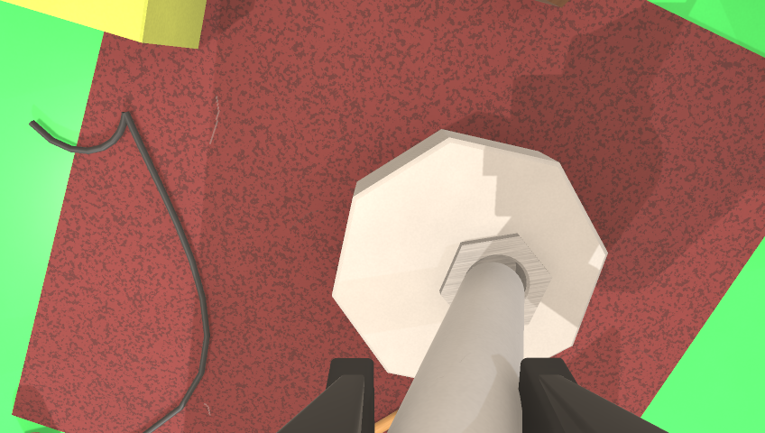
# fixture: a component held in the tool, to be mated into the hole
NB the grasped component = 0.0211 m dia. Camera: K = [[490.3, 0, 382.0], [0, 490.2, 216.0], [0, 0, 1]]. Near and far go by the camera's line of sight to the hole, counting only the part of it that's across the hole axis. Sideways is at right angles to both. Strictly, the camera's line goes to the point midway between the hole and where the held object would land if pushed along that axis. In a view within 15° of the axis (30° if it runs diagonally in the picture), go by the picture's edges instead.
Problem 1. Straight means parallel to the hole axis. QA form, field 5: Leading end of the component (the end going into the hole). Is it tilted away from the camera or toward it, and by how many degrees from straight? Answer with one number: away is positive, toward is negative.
15.2°
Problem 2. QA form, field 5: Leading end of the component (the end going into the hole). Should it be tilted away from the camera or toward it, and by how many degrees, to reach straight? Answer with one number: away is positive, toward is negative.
-15.2°
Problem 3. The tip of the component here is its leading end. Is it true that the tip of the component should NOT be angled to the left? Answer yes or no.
no
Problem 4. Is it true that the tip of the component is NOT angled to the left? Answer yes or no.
yes
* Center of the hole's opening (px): (496,286)
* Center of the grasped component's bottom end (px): (492,292)
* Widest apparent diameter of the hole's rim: 63 px
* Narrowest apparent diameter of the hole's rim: 56 px
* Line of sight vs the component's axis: 16.3°
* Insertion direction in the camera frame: [0.01, -0.29, 0.96]
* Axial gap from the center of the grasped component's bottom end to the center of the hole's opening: 3.4 mm
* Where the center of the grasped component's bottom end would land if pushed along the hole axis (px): (490,288)
